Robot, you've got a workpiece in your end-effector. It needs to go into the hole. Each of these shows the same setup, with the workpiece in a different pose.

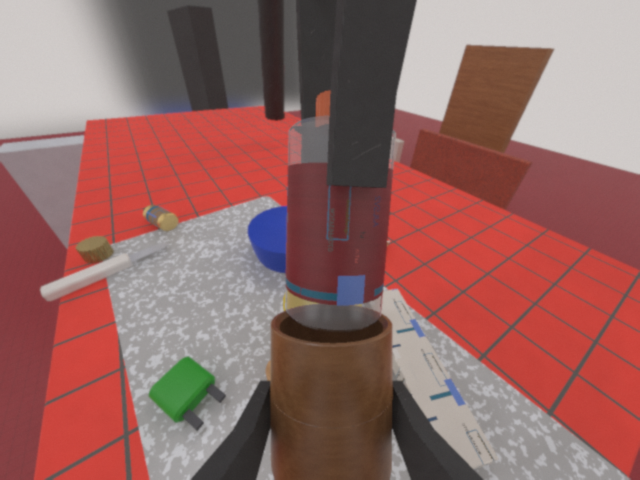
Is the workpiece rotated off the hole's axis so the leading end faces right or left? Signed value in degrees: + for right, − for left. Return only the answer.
-3
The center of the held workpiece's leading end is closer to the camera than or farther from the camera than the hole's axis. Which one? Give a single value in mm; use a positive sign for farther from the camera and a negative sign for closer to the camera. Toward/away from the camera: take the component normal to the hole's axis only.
5
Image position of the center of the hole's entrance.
(331, 319)

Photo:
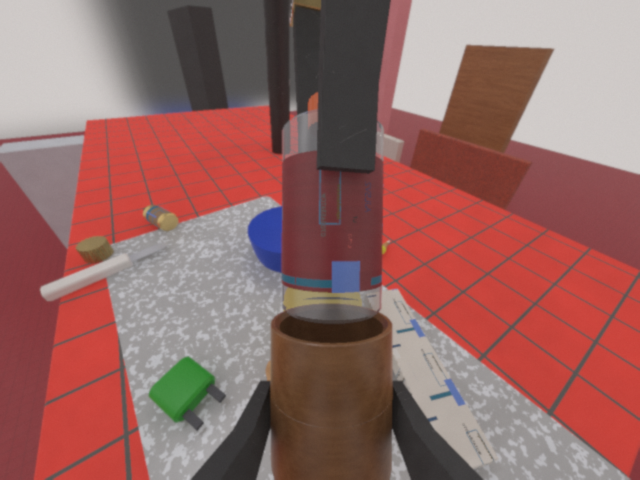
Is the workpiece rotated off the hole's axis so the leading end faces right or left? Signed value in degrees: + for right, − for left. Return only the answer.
-1
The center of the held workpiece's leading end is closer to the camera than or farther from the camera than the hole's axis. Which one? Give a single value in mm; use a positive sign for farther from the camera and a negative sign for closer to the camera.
0
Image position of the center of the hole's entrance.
(331, 319)
